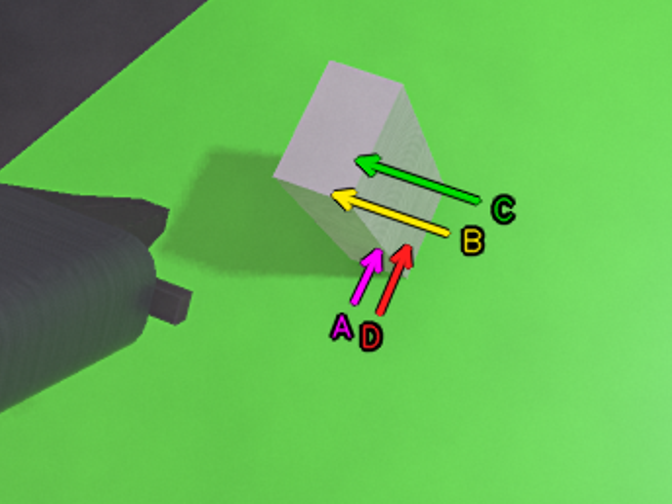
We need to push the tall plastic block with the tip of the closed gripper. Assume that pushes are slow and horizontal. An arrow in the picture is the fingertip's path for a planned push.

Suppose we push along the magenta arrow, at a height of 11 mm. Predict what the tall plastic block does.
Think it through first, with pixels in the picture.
The push goes from (354, 302) to (377, 252).
In the picture, it goes mostly up.
The center of mass is at (373, 183). Projected to the push's height, it's at (394, 216).
The push's line passes through the center of mass.
Pushing up, through the center of mass, slides it with almost no turn.
Answer: It slides along with almost no turn.
